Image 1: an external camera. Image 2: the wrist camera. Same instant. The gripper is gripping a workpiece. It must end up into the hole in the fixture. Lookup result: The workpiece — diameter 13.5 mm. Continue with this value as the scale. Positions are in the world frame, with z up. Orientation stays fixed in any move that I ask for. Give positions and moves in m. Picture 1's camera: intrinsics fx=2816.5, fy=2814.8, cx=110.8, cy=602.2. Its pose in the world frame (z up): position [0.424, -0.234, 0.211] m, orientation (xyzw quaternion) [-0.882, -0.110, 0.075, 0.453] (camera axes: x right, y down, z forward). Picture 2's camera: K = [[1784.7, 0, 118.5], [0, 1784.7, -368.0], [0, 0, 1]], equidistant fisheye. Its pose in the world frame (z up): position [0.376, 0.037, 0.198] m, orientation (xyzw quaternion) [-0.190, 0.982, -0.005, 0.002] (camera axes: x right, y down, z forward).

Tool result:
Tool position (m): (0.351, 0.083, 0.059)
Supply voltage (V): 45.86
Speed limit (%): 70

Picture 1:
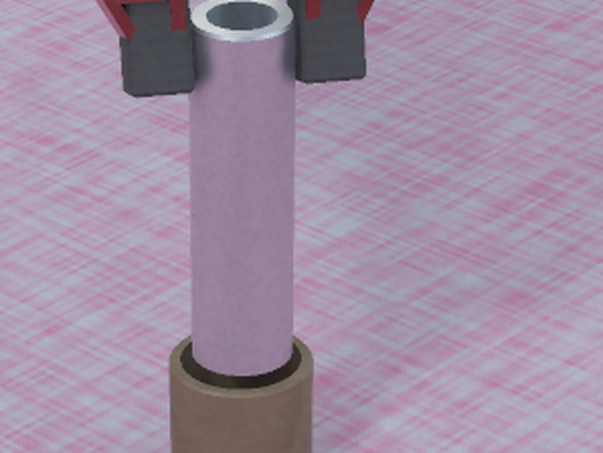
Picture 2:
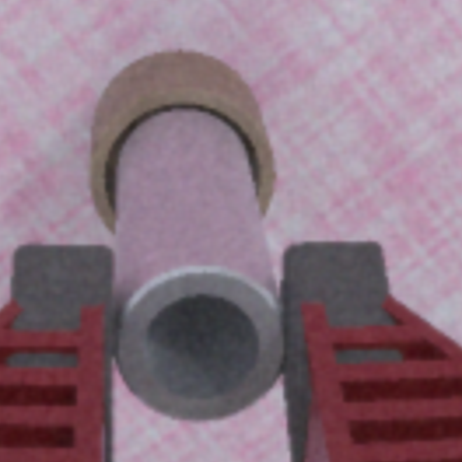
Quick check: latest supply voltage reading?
45.86 V

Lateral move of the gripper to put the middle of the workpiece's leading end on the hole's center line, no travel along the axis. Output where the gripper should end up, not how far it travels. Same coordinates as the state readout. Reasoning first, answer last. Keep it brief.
Now at (0.351, 0.083, 0.059)
Move by (0.000, 0.001, 0.000)
x: 0.351 + 0.000 = 0.351
y: 0.083 + 0.001 = 0.084
z: 0.059 + 0.000 = 0.059
Answer: (0.351, 0.084, 0.059)
